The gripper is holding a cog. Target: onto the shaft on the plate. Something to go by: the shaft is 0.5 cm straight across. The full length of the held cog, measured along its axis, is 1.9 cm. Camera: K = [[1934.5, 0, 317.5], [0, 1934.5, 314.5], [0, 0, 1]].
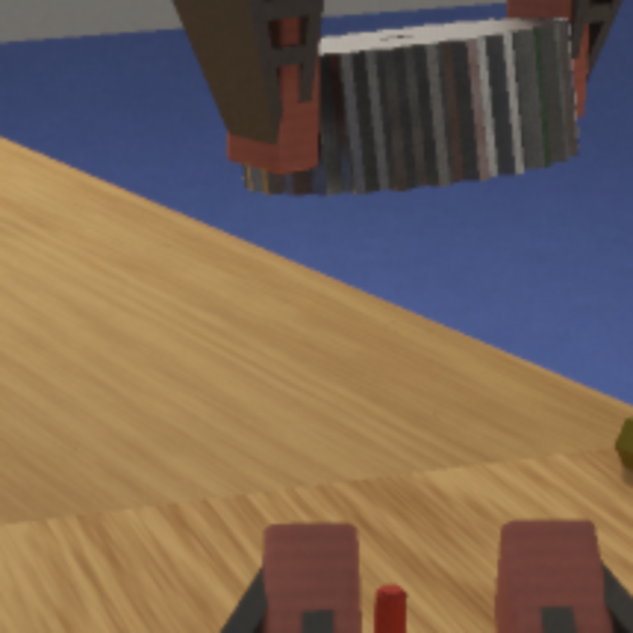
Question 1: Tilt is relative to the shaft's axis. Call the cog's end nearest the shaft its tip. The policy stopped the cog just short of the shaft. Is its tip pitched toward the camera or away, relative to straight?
Its tip is pitched toward the camera.
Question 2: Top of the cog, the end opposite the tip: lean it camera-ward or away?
Camera-ward
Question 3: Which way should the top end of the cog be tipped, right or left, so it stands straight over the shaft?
It should be tipped right.
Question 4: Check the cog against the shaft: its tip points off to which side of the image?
Right
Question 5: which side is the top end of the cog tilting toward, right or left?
left
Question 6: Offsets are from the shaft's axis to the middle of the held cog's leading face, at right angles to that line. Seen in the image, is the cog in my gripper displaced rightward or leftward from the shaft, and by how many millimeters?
Rightward, 1 mm
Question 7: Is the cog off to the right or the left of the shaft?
It's off to the right.
